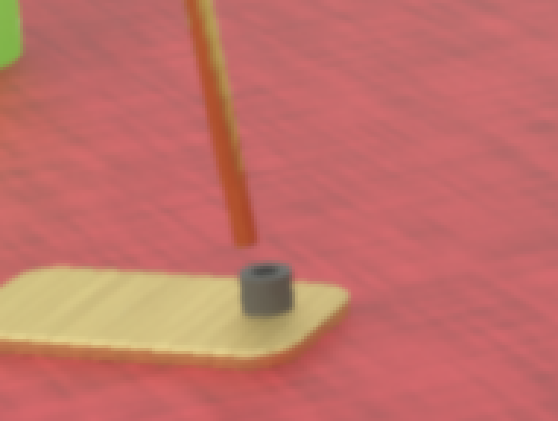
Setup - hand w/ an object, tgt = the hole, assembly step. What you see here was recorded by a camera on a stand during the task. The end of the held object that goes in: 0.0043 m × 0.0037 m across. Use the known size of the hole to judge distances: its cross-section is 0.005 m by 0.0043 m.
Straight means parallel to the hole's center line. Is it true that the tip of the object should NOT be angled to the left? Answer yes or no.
no
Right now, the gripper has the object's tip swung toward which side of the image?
Right
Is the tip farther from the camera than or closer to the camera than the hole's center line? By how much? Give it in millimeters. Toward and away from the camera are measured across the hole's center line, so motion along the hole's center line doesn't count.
0.1 mm farther
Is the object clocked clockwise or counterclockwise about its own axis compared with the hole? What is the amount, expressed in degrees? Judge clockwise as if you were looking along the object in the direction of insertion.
Can't tell exactly from this view: probably between 49° clockwise and 1° counterclockwise. A closer look or another angle would help.
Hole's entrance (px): [265, 270]
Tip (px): [246, 244]
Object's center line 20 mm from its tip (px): [221, 119]
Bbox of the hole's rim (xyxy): [249, 265, 280, 275]
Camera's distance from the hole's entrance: 60.3 cm
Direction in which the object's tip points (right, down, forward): [0.22, 0.89, 0.39]
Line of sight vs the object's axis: 73°
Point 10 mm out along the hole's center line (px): [259, 208]
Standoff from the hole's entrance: 4.5 mm
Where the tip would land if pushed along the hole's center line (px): [248, 272]
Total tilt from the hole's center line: 6°
